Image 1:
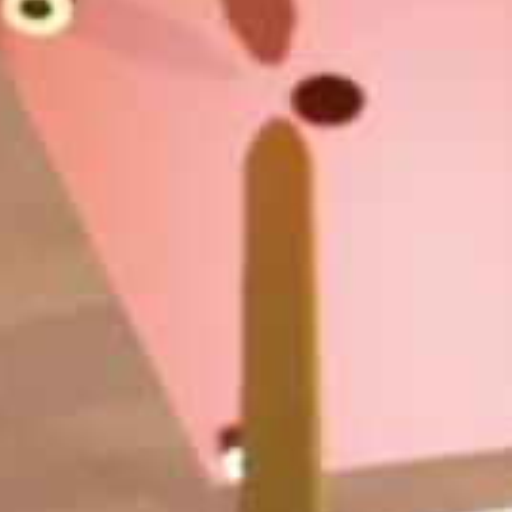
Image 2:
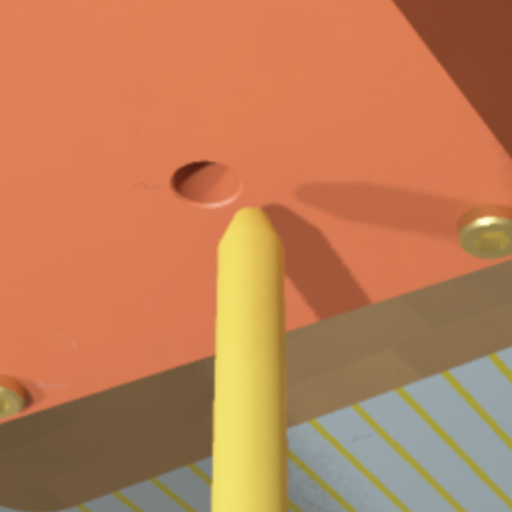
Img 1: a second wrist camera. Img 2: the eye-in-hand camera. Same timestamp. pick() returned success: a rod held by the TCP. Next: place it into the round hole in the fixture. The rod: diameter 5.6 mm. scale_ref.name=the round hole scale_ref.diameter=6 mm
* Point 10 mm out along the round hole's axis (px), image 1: (330, 194)
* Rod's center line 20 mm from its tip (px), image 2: (250, 424)
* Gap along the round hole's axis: 4 mm
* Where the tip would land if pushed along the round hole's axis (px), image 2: (251, 182)
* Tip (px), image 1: (278, 129)
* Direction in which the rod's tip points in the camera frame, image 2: [0.05, -0.67, 0.74]
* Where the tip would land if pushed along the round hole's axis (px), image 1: (278, 94)
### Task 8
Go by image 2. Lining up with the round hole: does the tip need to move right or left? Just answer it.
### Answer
Left
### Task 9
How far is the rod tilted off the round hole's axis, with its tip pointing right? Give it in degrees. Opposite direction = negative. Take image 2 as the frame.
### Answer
0
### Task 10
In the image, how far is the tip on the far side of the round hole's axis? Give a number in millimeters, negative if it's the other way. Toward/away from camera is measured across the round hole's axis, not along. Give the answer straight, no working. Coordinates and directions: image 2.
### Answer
0
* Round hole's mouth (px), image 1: (326, 101)
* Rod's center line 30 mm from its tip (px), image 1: (280, 464)
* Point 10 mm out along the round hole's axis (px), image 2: (202, 277)
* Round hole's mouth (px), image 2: (206, 184)
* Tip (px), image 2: (251, 218)
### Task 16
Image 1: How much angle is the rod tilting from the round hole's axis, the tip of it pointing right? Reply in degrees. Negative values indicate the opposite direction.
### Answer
0
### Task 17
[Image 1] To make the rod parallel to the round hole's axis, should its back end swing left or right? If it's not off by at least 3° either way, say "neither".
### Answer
neither
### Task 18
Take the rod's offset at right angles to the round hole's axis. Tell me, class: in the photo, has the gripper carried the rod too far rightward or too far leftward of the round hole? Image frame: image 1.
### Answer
It has carried it too far leftward.
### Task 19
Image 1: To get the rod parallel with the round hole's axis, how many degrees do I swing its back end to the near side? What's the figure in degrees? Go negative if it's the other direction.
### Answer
0
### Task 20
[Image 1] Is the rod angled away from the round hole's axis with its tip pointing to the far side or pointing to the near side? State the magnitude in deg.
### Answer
0°
